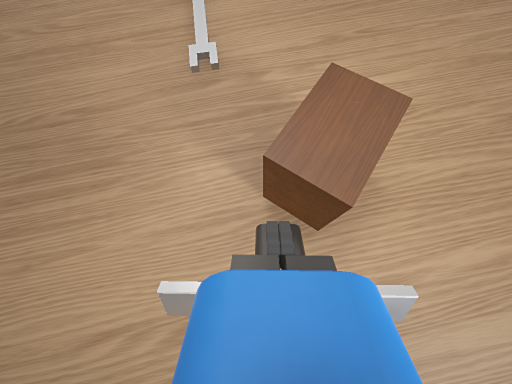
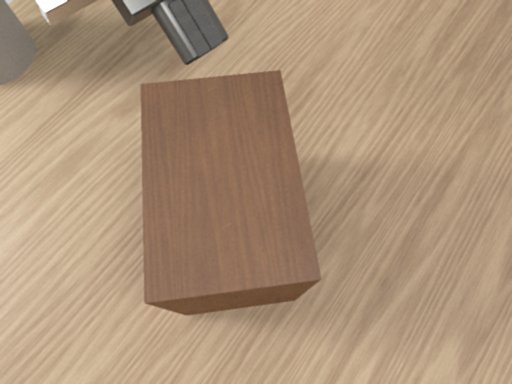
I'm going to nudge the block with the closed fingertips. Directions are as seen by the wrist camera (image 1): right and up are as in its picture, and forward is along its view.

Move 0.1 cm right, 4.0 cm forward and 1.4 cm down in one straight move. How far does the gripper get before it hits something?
All the way
